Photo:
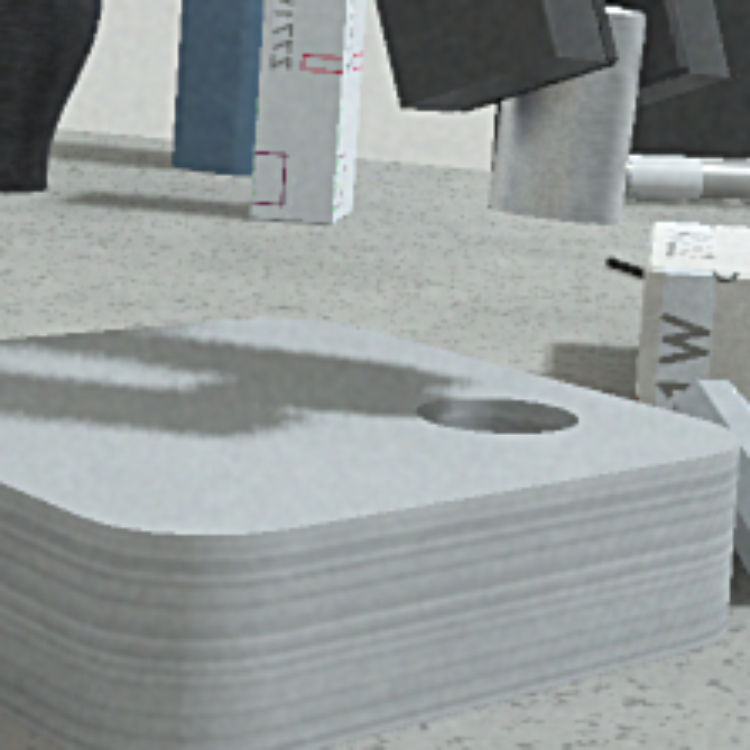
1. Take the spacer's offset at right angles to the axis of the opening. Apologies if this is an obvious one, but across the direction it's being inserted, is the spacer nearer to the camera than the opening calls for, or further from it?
further
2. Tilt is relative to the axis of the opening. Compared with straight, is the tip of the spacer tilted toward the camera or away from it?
The tip is tilted 3° toward the camera.
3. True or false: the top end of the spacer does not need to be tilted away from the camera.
True
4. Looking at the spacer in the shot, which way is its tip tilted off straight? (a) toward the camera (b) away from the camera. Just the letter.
a
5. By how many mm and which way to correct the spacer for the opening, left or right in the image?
4.2 mm left
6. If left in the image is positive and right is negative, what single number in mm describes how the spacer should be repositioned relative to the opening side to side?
+4.2 mm
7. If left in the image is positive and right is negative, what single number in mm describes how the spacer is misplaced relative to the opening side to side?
-4.2 mm
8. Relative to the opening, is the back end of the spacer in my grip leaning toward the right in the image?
Yes
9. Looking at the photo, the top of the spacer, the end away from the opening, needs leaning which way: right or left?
left
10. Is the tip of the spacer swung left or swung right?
It's swung left.
